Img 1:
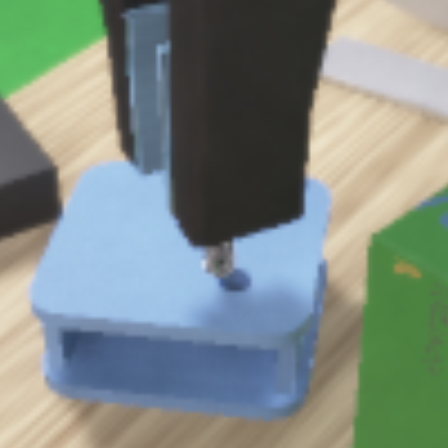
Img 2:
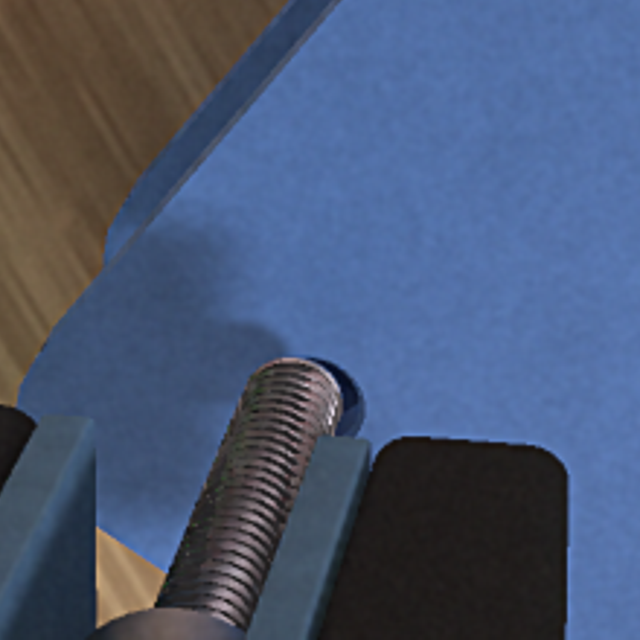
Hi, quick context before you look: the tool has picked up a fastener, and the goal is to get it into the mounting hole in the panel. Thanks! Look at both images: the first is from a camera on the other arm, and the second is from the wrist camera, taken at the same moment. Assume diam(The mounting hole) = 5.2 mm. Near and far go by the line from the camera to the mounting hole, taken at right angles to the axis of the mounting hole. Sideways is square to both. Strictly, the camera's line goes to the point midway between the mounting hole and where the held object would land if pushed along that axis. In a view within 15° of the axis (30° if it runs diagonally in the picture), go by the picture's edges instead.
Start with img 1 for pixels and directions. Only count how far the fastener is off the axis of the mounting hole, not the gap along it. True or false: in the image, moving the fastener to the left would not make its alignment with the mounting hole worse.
False
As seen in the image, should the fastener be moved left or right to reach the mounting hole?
Right
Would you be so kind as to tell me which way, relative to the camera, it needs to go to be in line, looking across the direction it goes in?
Away from the camera
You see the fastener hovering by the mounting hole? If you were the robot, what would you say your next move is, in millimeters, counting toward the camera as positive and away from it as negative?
-1 mm
